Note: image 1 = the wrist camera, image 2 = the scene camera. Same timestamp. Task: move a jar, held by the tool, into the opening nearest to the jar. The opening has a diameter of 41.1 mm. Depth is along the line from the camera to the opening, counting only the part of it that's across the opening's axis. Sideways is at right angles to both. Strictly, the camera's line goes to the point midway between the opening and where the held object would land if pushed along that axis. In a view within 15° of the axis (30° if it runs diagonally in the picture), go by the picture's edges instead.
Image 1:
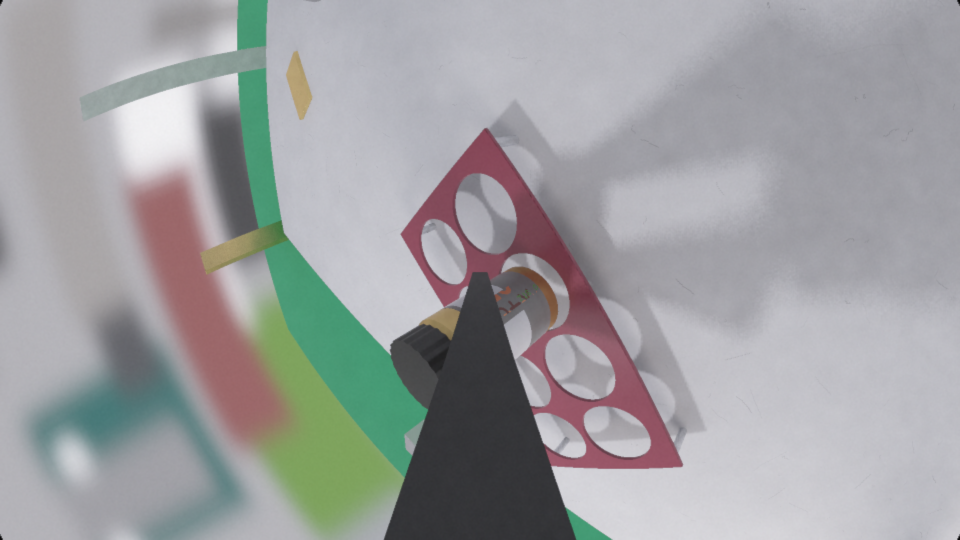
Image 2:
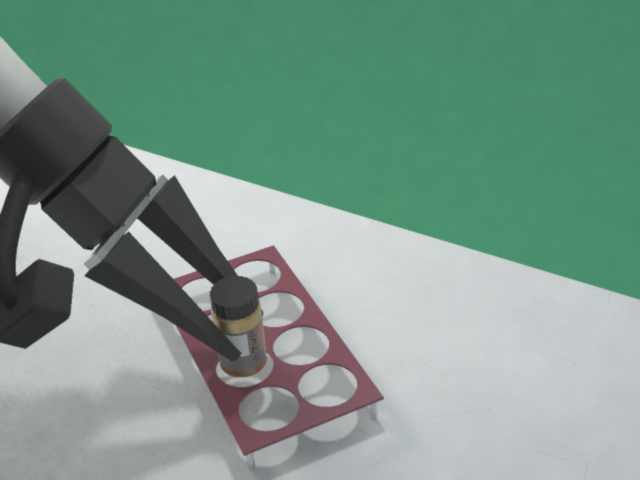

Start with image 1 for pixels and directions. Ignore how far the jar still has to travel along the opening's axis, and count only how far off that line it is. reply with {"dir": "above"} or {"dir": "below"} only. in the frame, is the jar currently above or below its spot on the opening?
{"dir": "below"}
